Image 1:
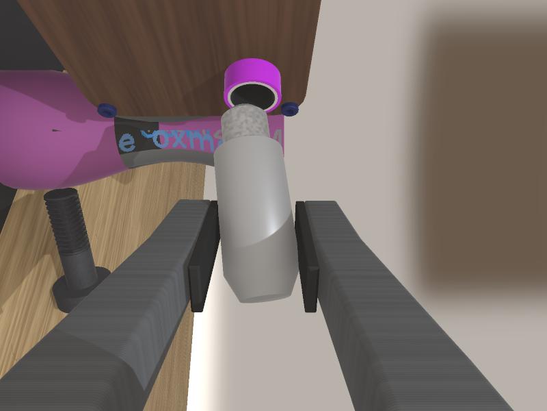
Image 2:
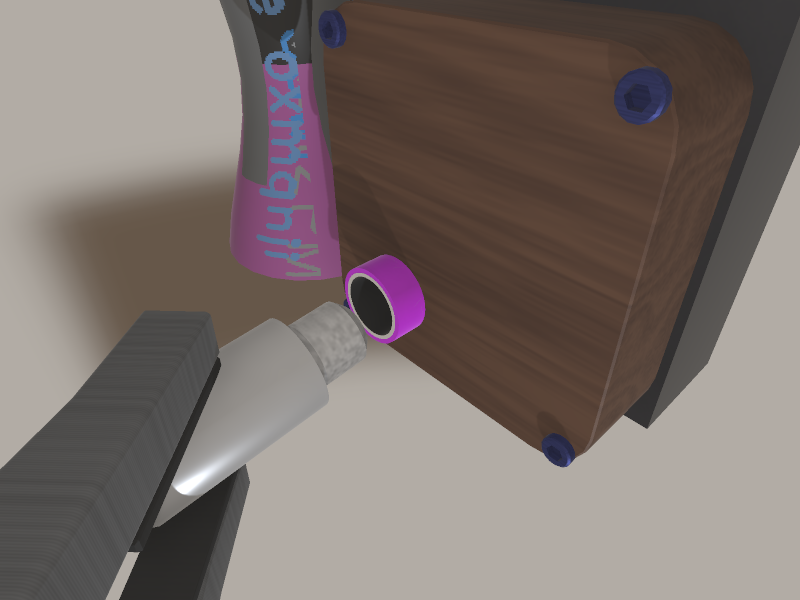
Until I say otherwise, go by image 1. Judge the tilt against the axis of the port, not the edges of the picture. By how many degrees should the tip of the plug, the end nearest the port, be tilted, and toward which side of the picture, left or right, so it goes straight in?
6° to the right
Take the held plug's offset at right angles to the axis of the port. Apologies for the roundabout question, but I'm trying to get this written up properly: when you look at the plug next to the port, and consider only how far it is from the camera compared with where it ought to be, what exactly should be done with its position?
Move it farther from the camera
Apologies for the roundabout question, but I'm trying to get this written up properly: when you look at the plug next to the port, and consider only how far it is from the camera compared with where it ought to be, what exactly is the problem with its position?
It's too close to the camera
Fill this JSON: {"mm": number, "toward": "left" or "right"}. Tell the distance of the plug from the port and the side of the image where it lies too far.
{"mm": 2.9, "toward": "left"}
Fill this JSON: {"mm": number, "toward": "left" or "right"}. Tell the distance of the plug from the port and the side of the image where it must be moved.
{"mm": 2.9, "toward": "right"}
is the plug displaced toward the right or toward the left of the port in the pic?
toward the left
